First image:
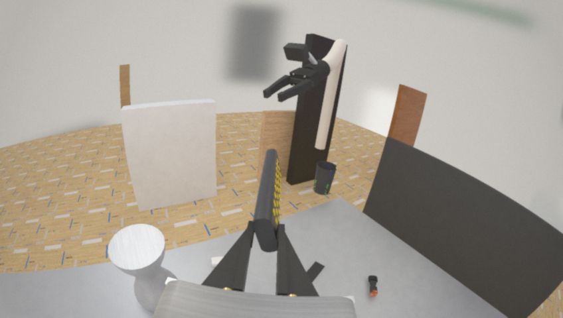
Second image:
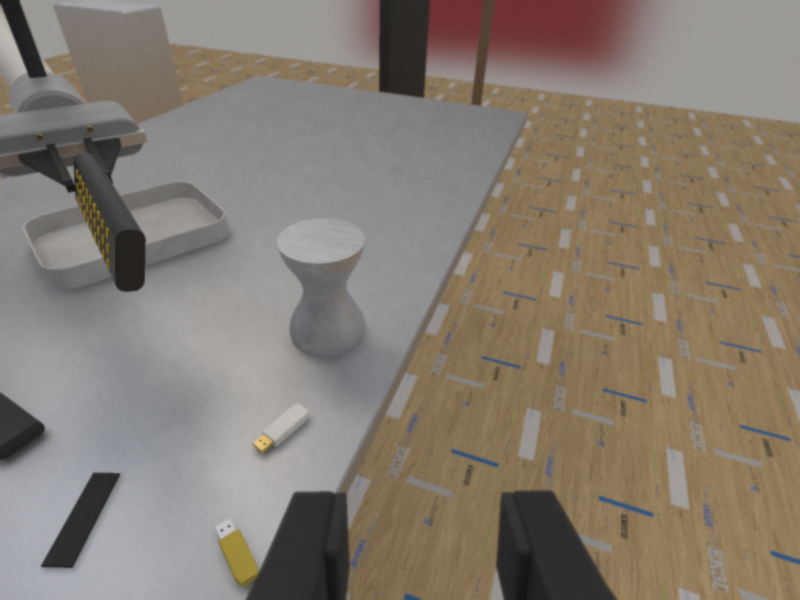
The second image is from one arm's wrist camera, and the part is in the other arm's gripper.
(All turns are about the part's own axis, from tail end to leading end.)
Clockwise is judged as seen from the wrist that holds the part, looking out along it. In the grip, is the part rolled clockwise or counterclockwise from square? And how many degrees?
Counterclockwise, 17°
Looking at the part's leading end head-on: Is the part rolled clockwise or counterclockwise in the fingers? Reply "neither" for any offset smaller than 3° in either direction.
Clockwise
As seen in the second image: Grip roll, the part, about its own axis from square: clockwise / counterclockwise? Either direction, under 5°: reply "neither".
Clockwise
